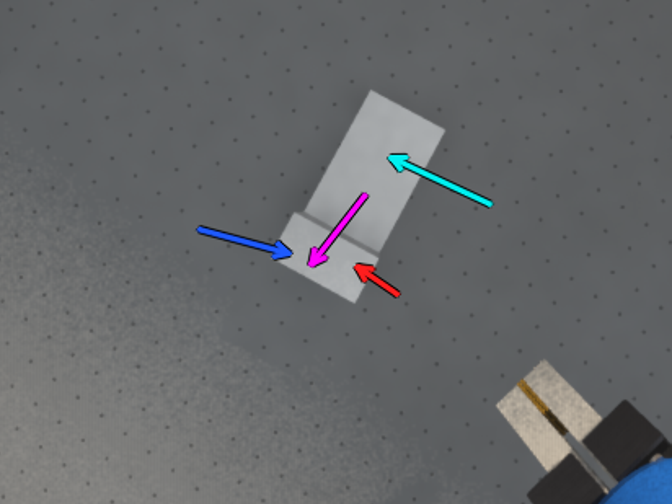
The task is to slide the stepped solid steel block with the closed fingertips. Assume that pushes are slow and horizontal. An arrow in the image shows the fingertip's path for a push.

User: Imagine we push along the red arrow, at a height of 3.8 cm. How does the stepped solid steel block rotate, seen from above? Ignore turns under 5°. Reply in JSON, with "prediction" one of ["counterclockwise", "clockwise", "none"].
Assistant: {"prediction": "clockwise"}
